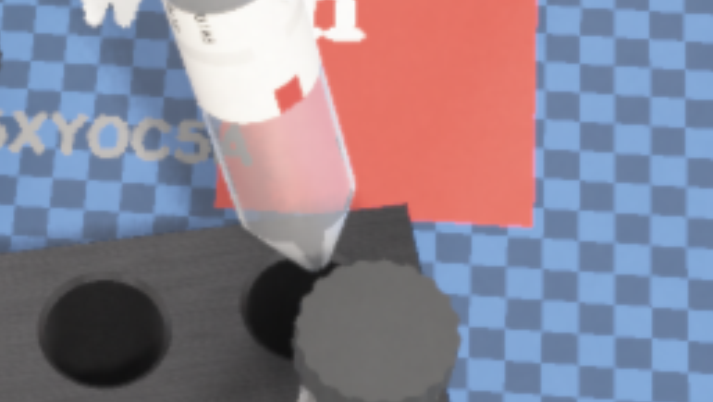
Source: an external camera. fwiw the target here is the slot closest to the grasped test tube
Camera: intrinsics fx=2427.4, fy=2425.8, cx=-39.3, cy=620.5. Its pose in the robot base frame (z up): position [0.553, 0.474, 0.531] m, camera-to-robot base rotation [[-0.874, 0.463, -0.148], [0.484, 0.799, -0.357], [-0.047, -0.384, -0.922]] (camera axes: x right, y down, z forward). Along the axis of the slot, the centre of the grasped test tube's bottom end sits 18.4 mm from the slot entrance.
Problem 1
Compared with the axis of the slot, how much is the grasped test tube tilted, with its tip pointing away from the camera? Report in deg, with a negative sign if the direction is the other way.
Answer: -4
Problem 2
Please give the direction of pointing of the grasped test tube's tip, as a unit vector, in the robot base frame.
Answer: [-0.17, 0.23, -0.96]
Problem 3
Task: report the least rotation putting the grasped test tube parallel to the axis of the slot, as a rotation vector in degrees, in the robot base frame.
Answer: [-13, -10, 0]
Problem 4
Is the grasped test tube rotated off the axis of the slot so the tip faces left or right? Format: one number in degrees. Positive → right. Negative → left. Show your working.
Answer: Tip at (315, 258)
50 mm back along its center line: (265, 99)
If it were straight, that would be at (338, 117)
The difference has a component of 75.9 px left
At about 5.39 px/mm, that's 75.9 / 5.39 = 14.1 mm
Its rear end leans asin(14.1 / 50) = 16° that way, so its tip points right
So: 16
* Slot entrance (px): (307, 304)
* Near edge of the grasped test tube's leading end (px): (313, 270)
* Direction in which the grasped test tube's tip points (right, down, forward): [0.31, 0.47, 0.83]
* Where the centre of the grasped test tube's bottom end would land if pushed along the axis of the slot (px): (307, 303)
